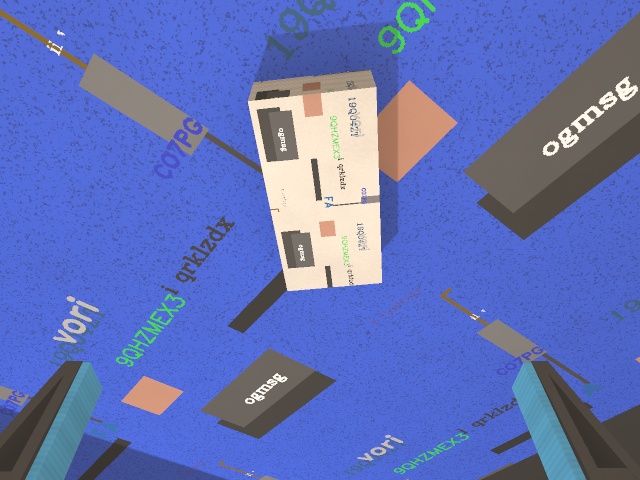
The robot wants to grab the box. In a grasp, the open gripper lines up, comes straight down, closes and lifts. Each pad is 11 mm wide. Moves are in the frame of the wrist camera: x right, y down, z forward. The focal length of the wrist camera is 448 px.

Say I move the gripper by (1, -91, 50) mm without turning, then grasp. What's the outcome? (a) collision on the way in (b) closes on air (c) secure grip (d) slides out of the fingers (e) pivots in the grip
c

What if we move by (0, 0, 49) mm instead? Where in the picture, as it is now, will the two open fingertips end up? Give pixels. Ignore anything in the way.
(164, 334) and (458, 334)

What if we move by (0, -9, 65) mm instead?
(178, 301) and (445, 302)

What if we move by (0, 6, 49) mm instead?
(164, 350) and (458, 350)

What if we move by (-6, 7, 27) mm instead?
(121, 371) and (460, 371)
